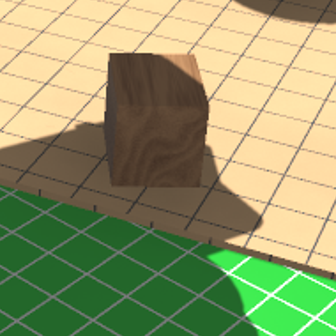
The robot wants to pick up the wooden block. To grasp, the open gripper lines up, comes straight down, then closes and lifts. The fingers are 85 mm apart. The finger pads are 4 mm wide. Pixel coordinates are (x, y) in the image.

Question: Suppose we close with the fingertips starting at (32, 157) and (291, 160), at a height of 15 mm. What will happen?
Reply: The fingers miss it, and close on air.
